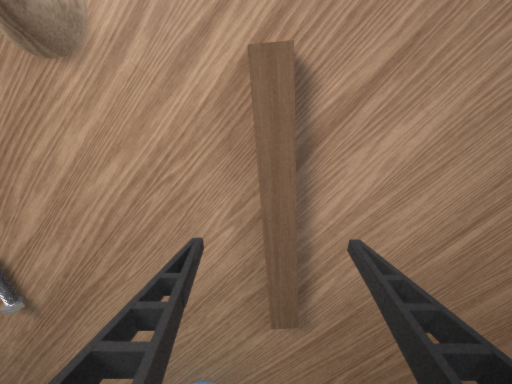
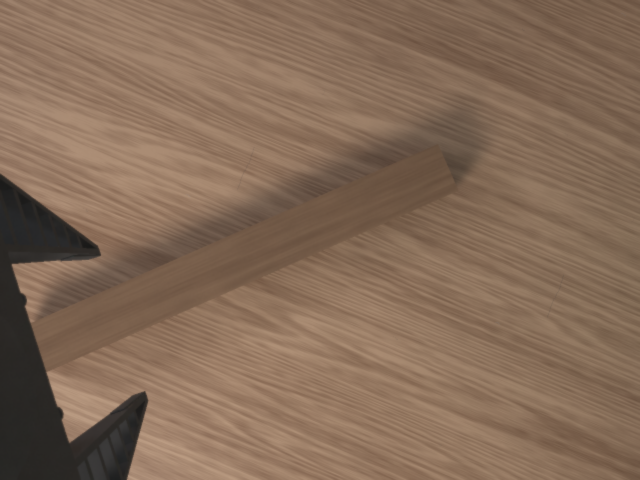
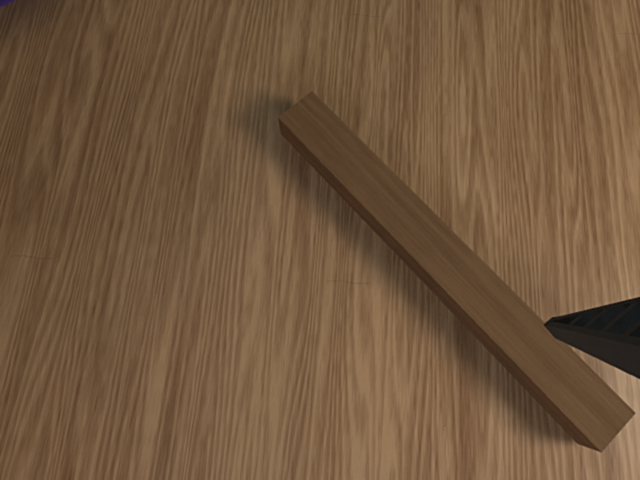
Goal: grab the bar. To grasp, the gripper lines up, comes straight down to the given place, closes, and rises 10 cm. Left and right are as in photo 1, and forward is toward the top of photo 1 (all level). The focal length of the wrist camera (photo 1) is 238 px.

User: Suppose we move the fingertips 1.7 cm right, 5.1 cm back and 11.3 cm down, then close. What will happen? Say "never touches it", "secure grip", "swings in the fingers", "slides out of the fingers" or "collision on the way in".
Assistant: secure grip
